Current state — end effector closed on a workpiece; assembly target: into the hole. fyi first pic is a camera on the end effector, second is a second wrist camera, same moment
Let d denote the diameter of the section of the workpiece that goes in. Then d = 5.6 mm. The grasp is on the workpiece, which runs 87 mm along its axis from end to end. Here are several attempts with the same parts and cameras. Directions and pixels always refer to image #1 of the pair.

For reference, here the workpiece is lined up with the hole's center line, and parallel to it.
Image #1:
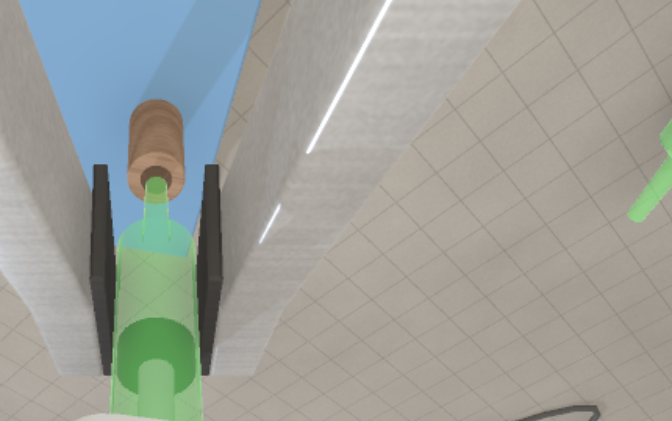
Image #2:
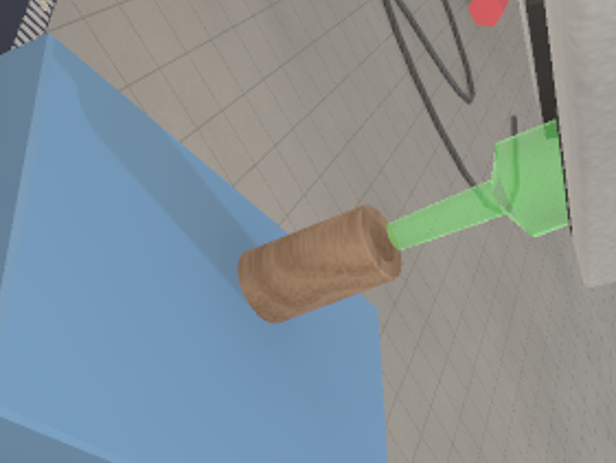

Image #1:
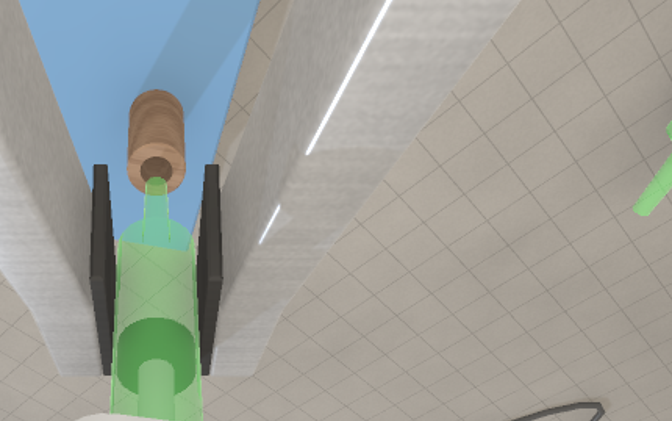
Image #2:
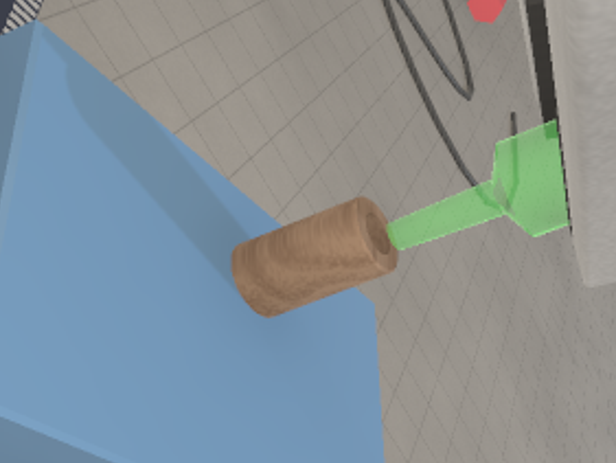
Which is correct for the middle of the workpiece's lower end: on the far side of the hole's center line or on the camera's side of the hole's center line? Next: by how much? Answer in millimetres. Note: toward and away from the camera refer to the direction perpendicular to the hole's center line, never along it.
3 mm to the far side
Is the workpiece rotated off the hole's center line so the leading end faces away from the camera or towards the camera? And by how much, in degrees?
0°
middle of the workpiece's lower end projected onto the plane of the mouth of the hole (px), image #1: (156, 182)

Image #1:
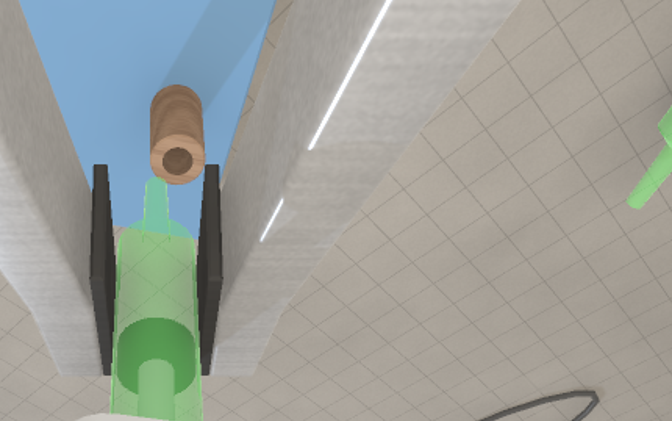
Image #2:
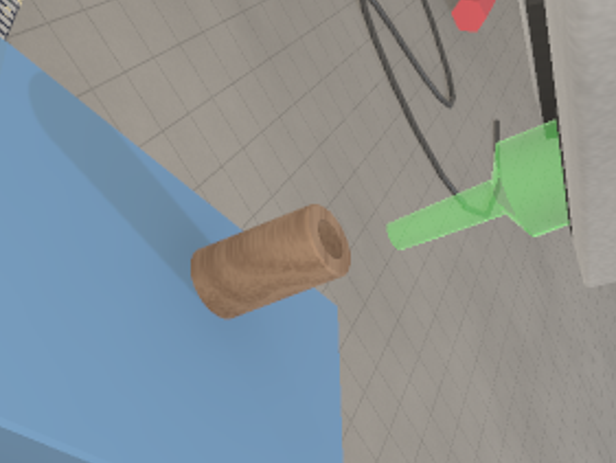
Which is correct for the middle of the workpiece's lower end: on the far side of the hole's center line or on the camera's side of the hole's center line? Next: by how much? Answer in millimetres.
2 mm to the camera's side
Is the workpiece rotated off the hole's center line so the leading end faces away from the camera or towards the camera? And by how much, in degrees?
0°
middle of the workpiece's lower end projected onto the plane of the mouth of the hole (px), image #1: (156, 154)

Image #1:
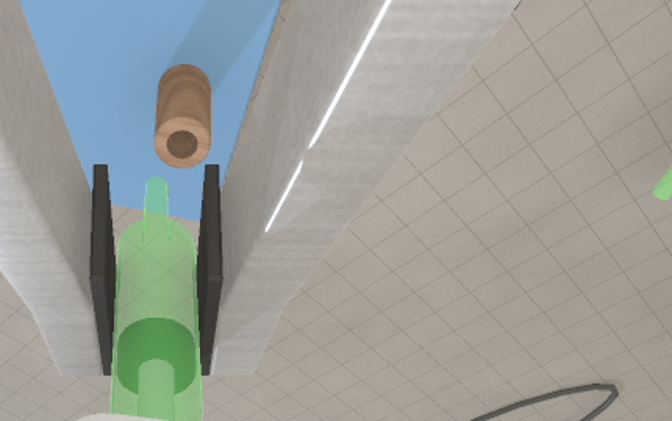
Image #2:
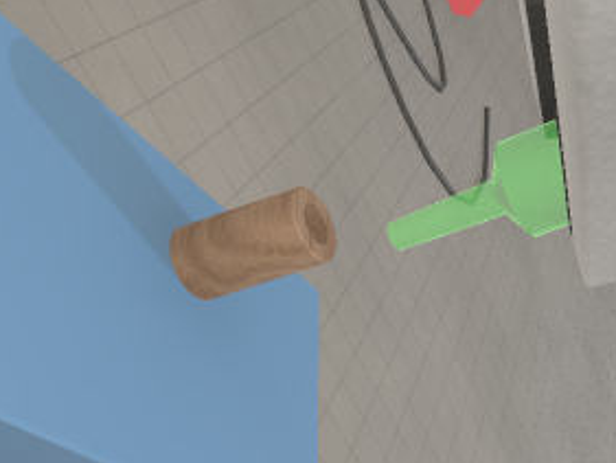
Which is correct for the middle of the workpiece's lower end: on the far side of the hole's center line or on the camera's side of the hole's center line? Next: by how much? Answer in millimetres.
2 mm to the far side
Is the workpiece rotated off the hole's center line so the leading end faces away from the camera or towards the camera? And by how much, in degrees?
2° away
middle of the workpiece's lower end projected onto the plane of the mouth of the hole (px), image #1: (158, 153)

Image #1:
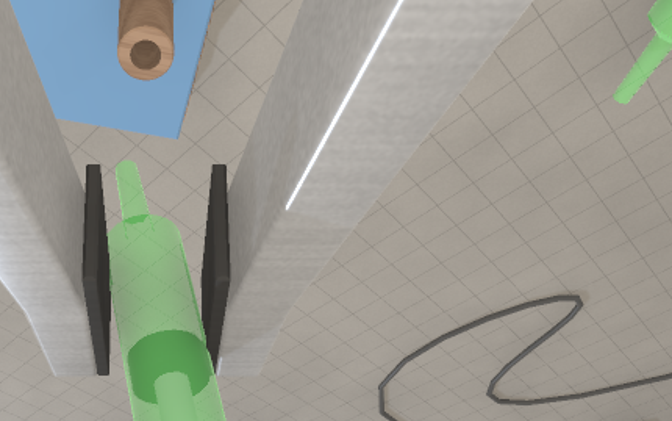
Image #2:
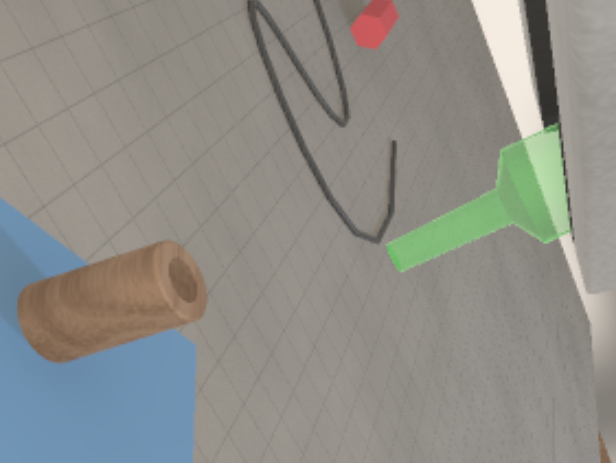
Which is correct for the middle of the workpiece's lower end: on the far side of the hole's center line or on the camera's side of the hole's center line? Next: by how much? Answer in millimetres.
6 mm to the far side
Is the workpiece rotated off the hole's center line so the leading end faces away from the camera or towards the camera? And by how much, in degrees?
1° towards
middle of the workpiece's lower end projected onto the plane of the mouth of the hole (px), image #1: (128, 79)

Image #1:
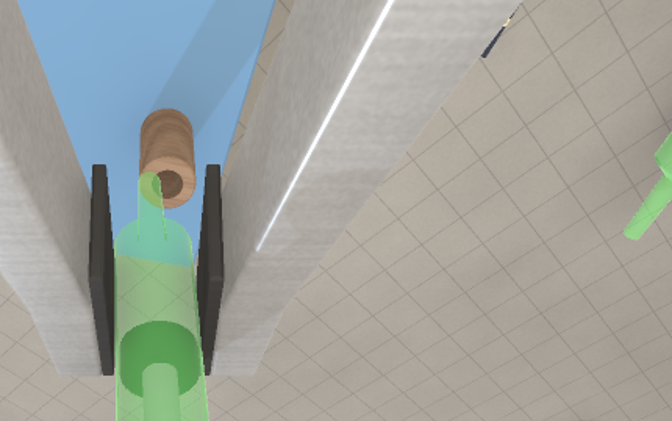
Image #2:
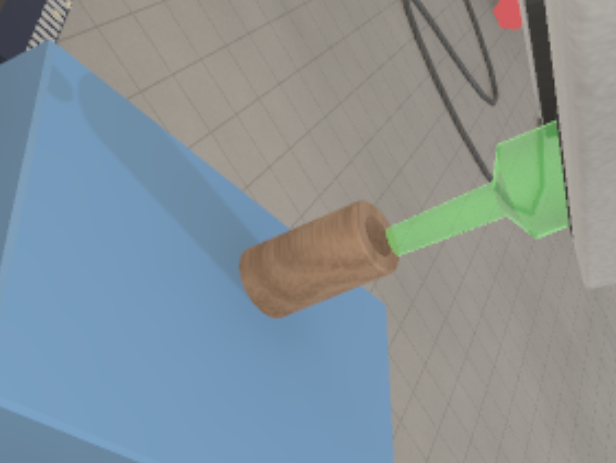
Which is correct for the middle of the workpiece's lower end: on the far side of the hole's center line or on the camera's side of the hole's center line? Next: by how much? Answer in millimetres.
3 mm to the camera's side
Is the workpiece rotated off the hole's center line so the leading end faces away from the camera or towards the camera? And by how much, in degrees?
5° towards
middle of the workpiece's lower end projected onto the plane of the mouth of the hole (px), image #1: (149, 170)
